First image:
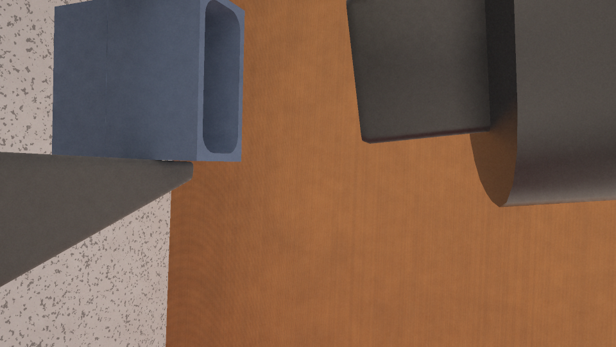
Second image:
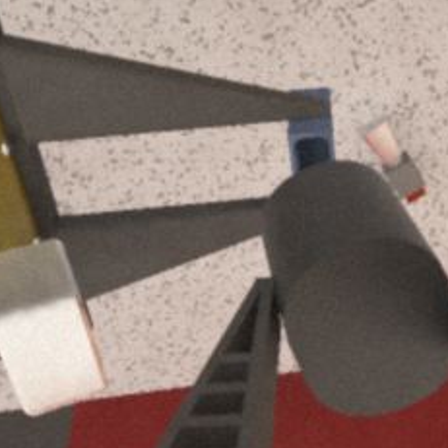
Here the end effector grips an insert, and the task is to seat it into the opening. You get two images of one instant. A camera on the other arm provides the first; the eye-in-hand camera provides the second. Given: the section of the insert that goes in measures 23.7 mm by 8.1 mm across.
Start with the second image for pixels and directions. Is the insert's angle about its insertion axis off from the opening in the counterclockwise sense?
Yes.

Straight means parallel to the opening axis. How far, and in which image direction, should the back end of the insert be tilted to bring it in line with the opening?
9° to the left

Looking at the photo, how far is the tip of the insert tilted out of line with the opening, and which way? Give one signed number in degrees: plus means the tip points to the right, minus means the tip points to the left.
-9°

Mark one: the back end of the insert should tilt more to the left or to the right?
left

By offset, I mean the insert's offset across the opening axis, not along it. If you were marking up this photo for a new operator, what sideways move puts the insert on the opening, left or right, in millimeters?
Left, 3.0 mm

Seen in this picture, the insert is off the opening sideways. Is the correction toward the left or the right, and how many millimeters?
Toward the left, 3.0 mm

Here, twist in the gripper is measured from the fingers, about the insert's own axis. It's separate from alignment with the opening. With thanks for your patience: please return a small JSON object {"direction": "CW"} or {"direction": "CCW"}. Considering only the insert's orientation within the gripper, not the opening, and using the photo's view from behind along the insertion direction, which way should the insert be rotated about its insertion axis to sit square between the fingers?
{"direction": "CW"}

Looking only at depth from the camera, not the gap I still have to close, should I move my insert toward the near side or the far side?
Toward the far side.

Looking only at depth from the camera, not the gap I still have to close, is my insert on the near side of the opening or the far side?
It's on the near side.

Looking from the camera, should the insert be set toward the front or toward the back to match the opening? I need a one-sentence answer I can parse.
It should be set toward the back.

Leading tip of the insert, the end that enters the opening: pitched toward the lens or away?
Away
